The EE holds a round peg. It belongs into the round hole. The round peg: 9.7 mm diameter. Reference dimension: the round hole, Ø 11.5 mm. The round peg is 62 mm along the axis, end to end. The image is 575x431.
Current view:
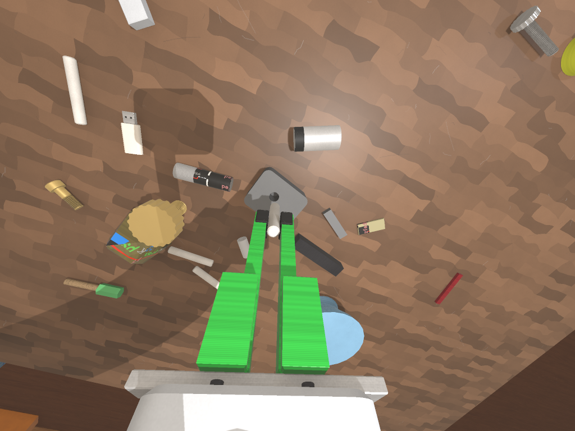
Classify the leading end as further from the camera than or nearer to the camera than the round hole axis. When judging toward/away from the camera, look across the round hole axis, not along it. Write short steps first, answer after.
Leading end at (274, 206), round hole at (274, 196)
Gap along the axis ≈ 30.3 mm
Pushed straight in, it lands at (275, 198)
Its miss has a component of 1.5 px further from the camera
Scale that way ≈ 0.82 px/mm
Offset = 1.5 / 0.82 = 1.8 mm
So: further

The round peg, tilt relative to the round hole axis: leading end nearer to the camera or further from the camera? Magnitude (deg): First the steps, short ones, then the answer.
If it were straight, the round peg would be seen about 19° from end-on
It's seen about 18° from end-on
Its back end leans 19 - 18 = 1° nearer to the camera, so its leading end points further from the camera
So: further, 1°

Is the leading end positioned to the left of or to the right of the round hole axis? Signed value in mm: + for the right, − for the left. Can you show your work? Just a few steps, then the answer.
Leading end at (274, 206), round hole at (274, 196)
Gap along the axis ≈ 30.3 mm
Pushed straight in, it lands at (275, 198)
Its miss has a component of 1.5 px to the right
Scale that way ≈ 0.85 px/mm
Offset = 1.5 / 0.85 = 1.8 mm
So: 1.8
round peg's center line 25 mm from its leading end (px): (274, 215)
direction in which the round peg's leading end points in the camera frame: [-0.04, -0.35, 0.94]
